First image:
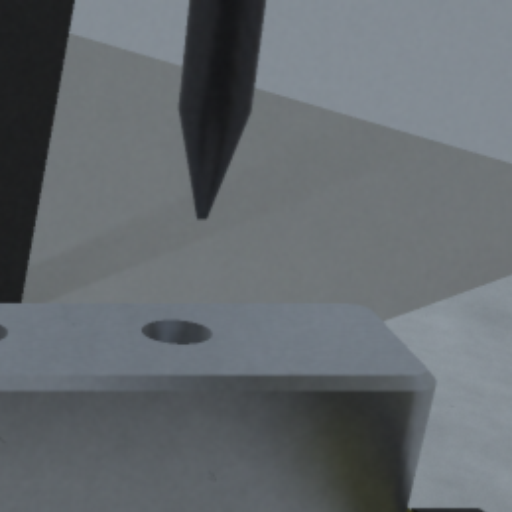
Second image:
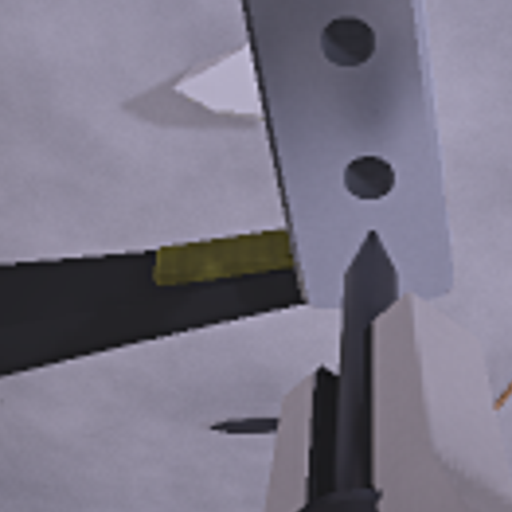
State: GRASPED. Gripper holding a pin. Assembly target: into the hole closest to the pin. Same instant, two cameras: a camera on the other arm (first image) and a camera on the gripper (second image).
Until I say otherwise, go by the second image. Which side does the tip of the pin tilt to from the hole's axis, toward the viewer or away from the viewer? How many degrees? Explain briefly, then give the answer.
If it were straight, the pin would be seen about 35° from end-on
It's seen about 35° from end-on
Its back end leans 35 - 35 = 0°
Final answer: 0°

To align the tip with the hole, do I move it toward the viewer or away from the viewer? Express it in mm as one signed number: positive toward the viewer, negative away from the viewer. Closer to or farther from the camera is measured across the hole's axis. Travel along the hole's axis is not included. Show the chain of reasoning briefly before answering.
The second image: tip at (372, 232), hole at (369, 178)
The first image: tip at (201, 218), hole at (176, 331)
Let g be the gap along the axis, d the offset away from the second image's camera, and s the offset to the right in the second image
s ≈ 0.6 mm
In the second image it looks 6.1 mm out along the axis: 0.53 g + 0.85 d = 6.1
In the first image it looks 9.4 mm out along the axis: 0.94 g + 0.02 d + 0.33 s = 9.4
Solving: g = 9.8 mm, d = 1.1 mm
Final answer: +1.1

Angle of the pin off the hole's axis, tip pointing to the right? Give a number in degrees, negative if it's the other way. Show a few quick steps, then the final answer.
Tip at (372, 232)
30 mm back along its center line: (368, 424)
If it were straight, that would be at (367, 424)
The difference has a component of 0.5 px to the right
At about 11.27 px/mm, that's 0.5 / 11.27 = 0.0 mm
Its back end leans asin(0.0 / 30) = 0° that way
Final answer: 0
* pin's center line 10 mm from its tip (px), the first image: (216, 91)
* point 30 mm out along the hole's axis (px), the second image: (363, 344)
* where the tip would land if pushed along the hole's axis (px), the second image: (373, 185)
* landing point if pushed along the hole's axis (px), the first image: (188, 330)
